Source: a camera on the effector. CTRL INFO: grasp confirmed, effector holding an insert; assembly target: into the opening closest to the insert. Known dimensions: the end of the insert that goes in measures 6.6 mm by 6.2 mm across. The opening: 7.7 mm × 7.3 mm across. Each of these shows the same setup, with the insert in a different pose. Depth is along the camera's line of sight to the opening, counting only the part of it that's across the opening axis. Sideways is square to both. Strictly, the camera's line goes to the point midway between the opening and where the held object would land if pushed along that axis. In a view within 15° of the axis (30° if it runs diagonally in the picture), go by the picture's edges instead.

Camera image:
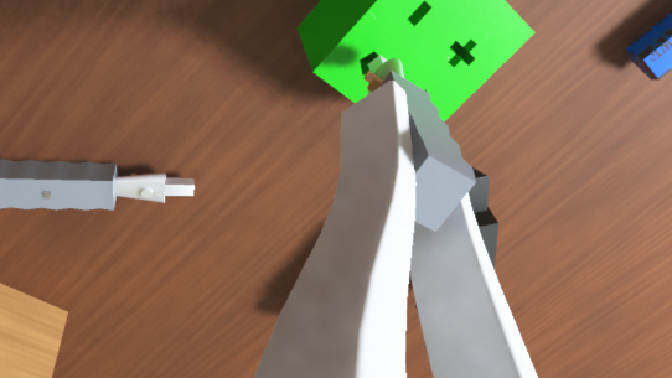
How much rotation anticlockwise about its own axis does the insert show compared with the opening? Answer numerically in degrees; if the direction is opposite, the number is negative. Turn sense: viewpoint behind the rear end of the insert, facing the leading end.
9.5
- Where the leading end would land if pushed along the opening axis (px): [374, 57]

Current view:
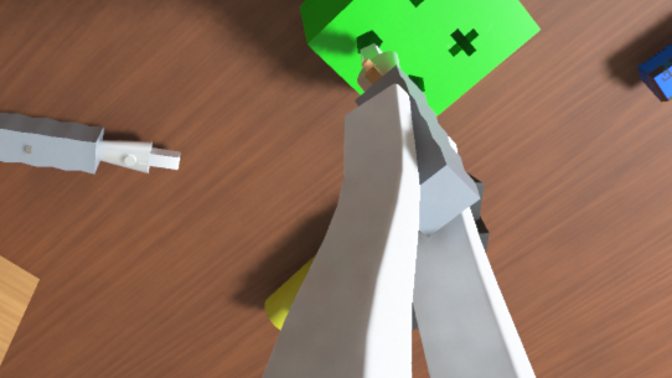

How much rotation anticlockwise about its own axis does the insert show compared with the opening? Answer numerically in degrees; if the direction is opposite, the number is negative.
-1.1
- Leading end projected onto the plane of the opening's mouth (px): [367, 48]

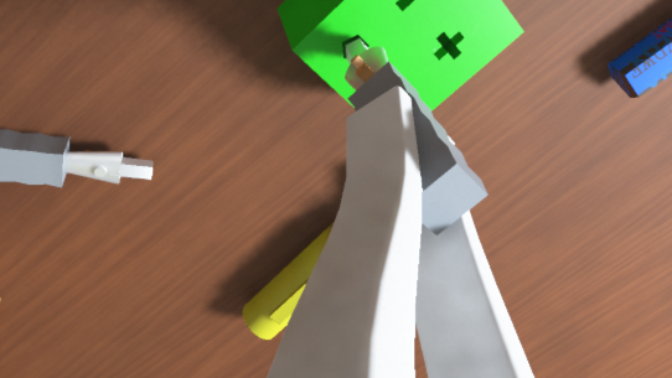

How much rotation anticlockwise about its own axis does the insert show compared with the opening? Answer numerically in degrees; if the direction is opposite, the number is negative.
0.0
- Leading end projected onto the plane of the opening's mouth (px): [354, 48]

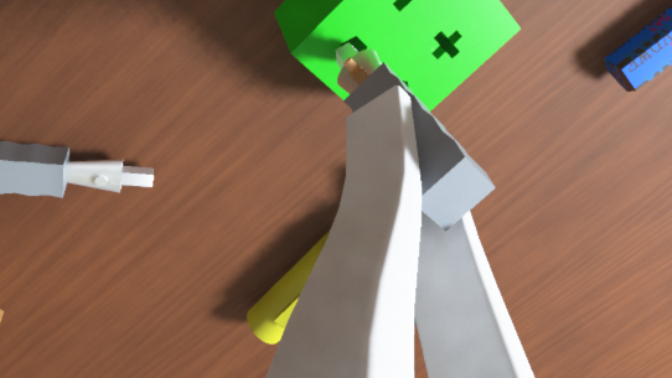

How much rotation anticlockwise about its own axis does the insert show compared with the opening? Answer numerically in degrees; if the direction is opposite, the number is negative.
-1.1
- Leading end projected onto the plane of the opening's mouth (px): [344, 52]

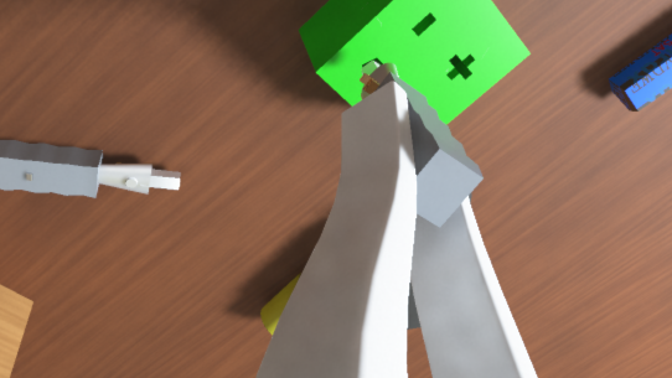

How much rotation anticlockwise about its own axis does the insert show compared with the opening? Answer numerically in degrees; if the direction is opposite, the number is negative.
10.7
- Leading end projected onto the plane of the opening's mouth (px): [365, 60]

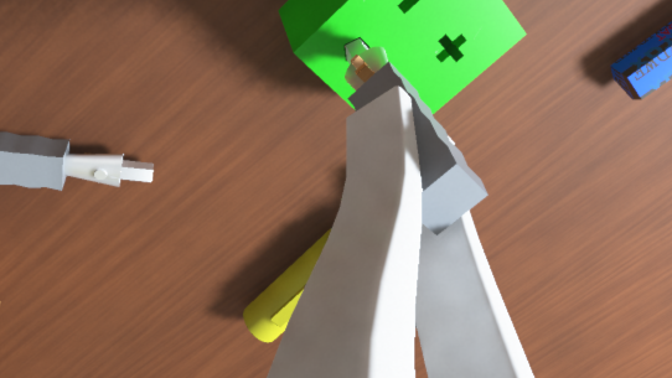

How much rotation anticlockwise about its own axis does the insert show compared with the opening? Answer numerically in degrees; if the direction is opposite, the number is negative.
0.0
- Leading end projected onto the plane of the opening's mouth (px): [355, 50]
